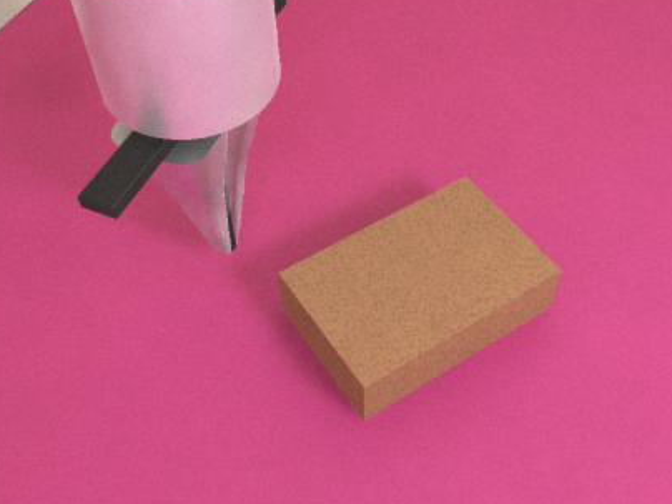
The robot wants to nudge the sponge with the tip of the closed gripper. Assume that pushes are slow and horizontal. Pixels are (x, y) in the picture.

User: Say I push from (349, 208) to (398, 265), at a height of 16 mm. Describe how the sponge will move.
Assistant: It slides along with almost no turn.
